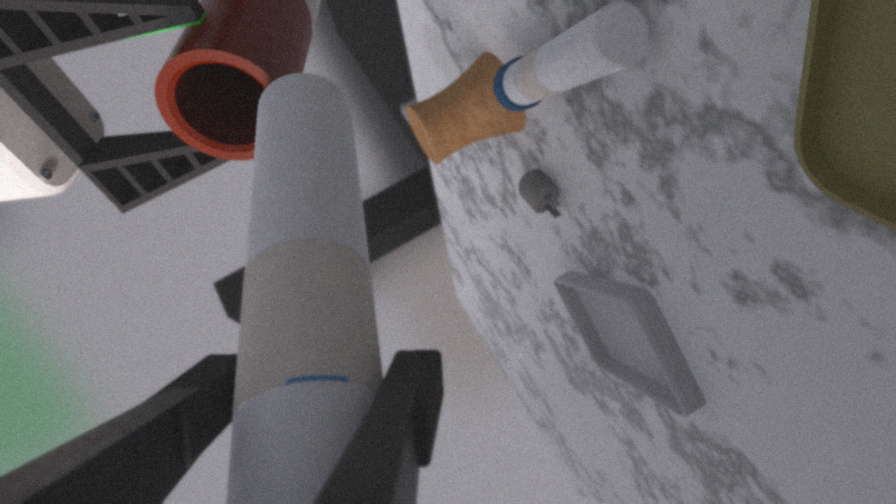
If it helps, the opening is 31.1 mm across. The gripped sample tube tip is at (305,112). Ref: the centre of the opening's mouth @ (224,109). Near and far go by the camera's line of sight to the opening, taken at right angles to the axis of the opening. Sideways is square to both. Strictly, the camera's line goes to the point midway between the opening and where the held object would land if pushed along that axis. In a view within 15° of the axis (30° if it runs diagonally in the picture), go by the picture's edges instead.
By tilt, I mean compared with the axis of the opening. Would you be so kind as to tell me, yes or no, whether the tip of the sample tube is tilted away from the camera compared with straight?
Yes
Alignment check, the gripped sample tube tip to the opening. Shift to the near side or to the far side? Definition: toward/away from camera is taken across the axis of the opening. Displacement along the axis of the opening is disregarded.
far side
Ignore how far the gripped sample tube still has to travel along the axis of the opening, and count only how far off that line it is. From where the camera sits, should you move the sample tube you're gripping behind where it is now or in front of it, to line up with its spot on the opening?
Behind
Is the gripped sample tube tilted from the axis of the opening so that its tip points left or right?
left
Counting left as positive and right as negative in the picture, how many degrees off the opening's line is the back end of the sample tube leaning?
-7°
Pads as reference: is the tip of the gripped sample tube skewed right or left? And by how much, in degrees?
left, 12 degrees
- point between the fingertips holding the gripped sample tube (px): (323,375)
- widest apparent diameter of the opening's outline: 106 px
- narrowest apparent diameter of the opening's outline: 76 px
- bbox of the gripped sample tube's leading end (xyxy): [263, 75, 347, 145]
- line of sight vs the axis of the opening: 38 degrees
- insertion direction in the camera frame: [-0.04, -0.74, 0.67]
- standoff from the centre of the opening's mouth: 8.2 mm
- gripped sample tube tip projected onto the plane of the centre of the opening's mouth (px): (309,97)
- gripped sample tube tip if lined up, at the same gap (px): (218,124)
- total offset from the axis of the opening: 28.2 mm
